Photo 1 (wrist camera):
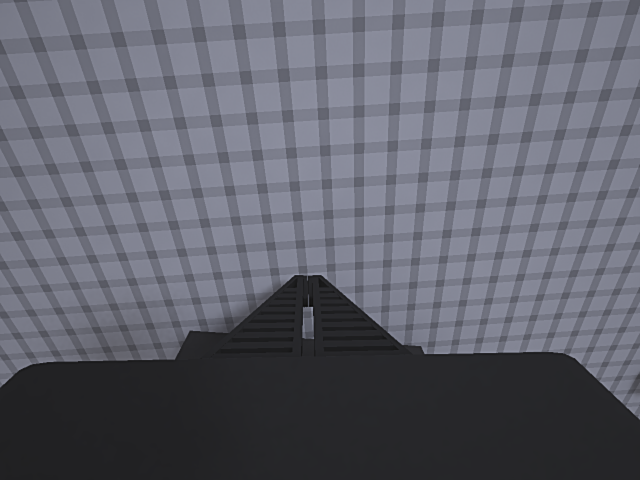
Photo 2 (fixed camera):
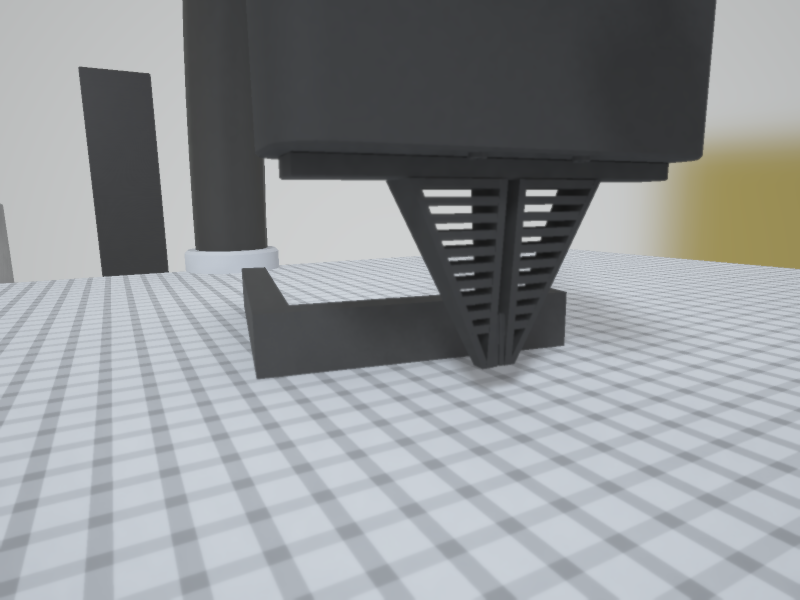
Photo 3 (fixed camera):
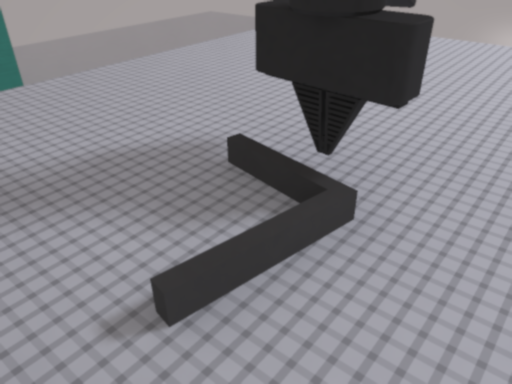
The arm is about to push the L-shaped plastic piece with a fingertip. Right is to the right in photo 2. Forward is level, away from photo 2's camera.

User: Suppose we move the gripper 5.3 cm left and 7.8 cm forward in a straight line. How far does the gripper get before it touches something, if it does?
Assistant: About 4.3 cm
